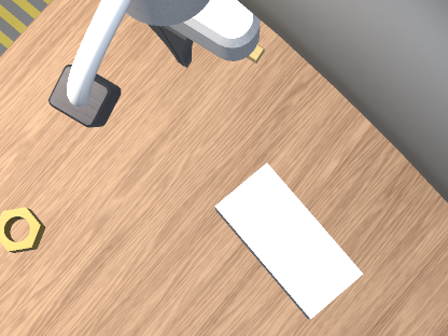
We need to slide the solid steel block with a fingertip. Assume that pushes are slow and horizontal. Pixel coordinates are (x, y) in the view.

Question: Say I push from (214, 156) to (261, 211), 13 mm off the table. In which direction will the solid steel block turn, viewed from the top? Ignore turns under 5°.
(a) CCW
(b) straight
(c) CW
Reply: b
